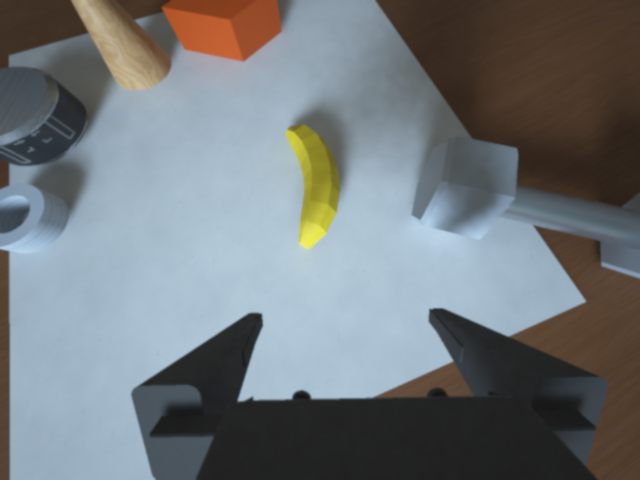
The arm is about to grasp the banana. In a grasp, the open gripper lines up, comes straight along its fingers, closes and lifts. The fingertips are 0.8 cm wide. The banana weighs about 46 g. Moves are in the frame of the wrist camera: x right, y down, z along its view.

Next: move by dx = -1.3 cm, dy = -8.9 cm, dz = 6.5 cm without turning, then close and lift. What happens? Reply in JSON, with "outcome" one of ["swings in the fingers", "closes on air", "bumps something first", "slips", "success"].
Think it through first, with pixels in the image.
Open fingertips: (266, 184) and (376, 180)
Their height above the table: 1.2 cm
Way in: clear.
The fingers overlap it by 1.7 cm from their tips.
Width at the pads: 2.8 cm
Once gripped, the pads press on it head-on.
Weight: about 46 g
Center of mass: (315, 176)
The pads can hold that.
Answer: {"outcome": "success"}

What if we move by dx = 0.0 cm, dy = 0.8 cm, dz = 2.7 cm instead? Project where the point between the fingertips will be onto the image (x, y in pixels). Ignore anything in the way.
(340, 315)

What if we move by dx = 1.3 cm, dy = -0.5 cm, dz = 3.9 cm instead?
(357, 291)
